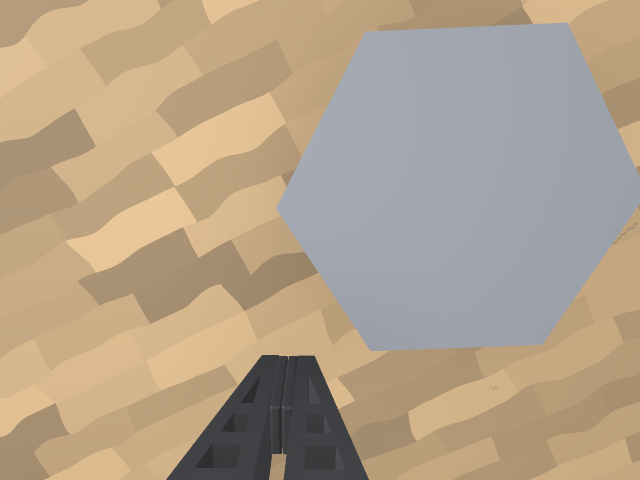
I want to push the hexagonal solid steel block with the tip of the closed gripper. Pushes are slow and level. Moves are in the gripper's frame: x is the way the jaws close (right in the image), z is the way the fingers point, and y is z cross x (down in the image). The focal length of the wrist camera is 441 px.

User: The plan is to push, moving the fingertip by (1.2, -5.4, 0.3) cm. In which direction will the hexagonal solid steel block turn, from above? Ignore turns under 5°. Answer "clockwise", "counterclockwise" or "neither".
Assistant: clockwise

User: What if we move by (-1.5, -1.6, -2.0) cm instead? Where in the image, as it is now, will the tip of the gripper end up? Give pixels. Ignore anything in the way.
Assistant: (215, 366)
